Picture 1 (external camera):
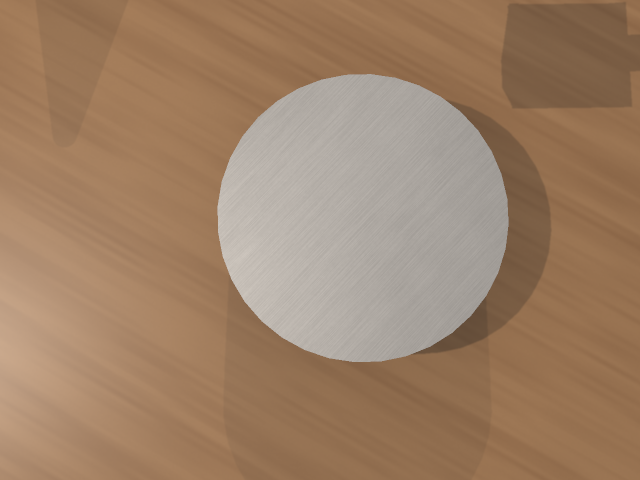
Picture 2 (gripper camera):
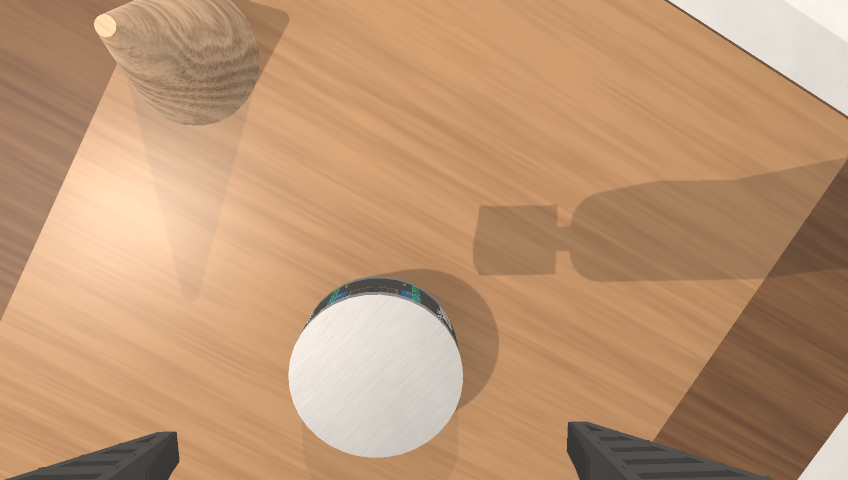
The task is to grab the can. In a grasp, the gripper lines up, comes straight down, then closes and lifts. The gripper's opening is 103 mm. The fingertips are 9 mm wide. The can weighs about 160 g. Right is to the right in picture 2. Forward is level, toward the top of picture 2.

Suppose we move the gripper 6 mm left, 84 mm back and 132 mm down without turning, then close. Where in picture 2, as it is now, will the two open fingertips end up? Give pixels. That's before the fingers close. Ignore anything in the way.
(282, 453) and (477, 448)

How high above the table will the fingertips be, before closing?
21 mm

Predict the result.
A finger catches its edge, and pushes it aside.

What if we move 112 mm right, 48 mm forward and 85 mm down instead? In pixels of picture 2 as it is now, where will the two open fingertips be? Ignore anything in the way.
(535, 216) and (785, 212)

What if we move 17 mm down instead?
(201, 414) and (551, 406)

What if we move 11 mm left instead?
(136, 447) and (526, 437)

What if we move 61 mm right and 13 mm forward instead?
(408, 396) and (795, 387)

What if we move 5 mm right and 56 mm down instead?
(254, 360) and (536, 354)
